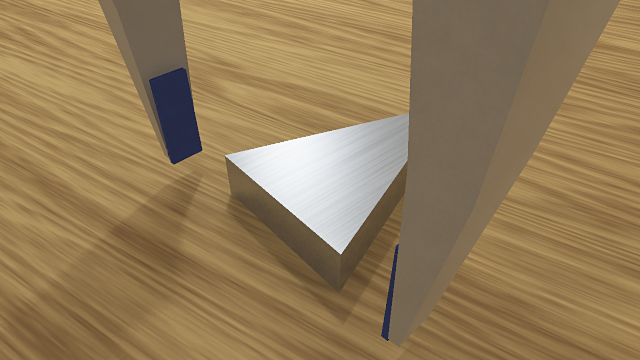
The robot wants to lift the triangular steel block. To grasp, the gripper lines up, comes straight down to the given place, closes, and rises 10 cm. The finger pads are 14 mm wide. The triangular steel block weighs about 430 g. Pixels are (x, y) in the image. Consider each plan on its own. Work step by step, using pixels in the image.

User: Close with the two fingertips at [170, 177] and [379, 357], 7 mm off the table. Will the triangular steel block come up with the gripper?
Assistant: Way in: clear.
Between the pads: nothing. They close 4 mm to the side of it.
Answer: No

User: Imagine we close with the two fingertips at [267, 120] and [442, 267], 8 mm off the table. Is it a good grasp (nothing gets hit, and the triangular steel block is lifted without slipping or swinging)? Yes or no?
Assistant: Way in: clear.
The fingers overlap it by 11 mm from their tips.
Width at the pads: 46 mm
Once gripped, the pads press on it about 20° from head-on.
Weight: about 430 g
Center of mass: [342, 181], 0 mm horizontally from the middle of where it's gripped
The pads can hold that.
Answer: Yes
